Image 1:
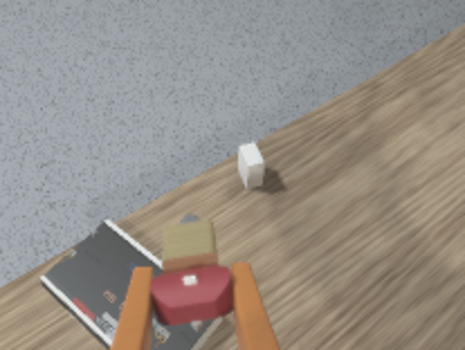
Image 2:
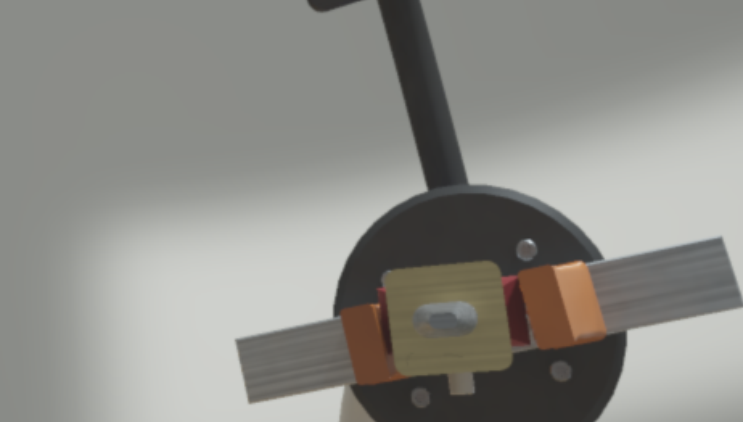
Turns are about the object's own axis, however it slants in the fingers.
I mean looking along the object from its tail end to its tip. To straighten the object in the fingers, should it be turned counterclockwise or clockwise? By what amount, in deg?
7° clockwise

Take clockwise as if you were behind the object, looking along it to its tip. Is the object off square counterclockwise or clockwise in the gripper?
counterclockwise
